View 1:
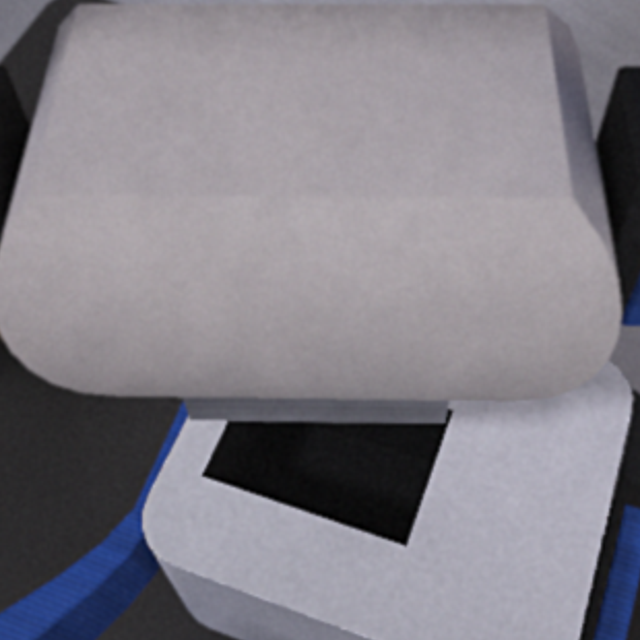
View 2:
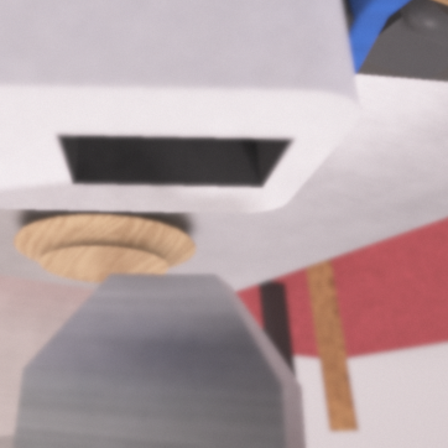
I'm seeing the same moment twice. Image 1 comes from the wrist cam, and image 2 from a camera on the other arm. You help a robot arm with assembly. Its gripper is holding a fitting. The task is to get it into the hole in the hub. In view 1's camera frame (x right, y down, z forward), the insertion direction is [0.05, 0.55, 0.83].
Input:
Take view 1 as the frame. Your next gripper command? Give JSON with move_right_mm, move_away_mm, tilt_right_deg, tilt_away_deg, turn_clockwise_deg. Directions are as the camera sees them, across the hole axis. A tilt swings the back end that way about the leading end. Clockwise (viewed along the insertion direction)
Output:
{"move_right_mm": 0.0, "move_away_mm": 0.0, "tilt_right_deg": -2, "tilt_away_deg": 1, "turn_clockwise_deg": 19}

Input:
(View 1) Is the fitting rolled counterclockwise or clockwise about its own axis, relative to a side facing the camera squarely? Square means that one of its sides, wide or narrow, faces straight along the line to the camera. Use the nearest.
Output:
Clockwise

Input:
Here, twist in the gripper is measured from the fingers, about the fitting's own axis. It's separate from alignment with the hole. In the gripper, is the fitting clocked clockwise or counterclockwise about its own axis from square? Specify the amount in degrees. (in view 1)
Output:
0 degrees
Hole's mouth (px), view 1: (329, 442)
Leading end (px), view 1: (322, 389)
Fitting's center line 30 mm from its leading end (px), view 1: (309, 172)
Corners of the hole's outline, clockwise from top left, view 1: (262, 355), (449, 412), (404, 542), (205, 474)
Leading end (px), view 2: (172, 279)
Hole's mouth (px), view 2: (171, 163)
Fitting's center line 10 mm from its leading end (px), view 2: (169, 404)
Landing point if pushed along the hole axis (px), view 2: (170, 164)
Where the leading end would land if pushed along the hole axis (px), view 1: (329, 442)
